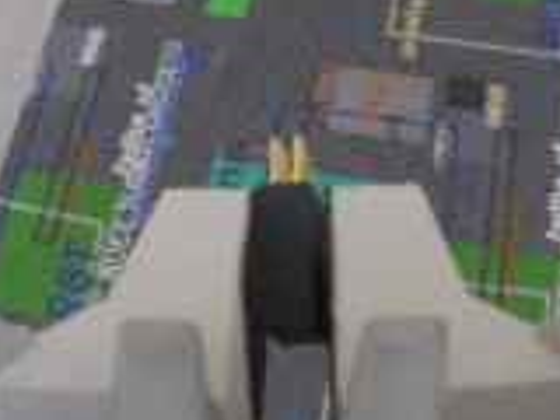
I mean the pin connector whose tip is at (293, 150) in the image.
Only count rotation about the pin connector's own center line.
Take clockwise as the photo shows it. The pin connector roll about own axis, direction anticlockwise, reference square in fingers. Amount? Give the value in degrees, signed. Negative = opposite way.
9
